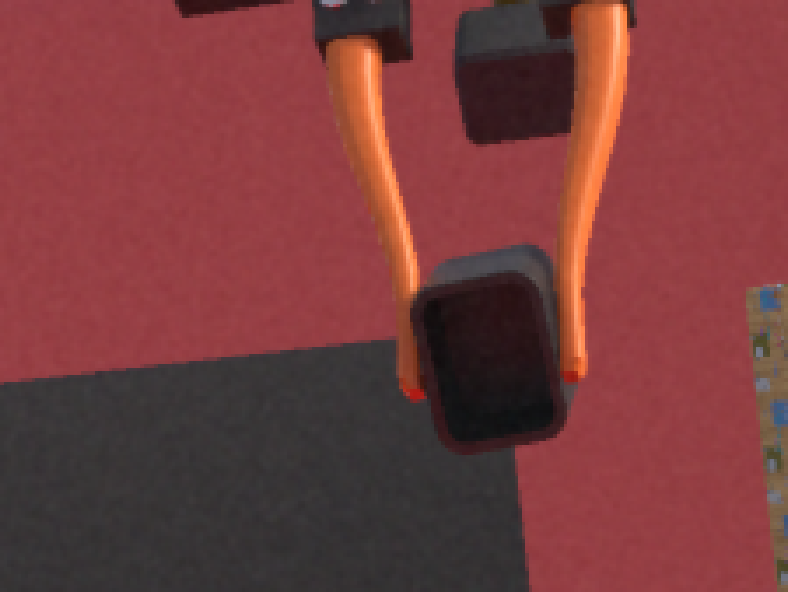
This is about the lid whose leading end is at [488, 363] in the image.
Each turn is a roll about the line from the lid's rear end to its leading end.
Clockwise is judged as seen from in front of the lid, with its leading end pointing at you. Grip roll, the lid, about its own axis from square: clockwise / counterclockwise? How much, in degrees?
5° counterclockwise
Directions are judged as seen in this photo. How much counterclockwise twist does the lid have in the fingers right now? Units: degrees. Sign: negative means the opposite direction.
5
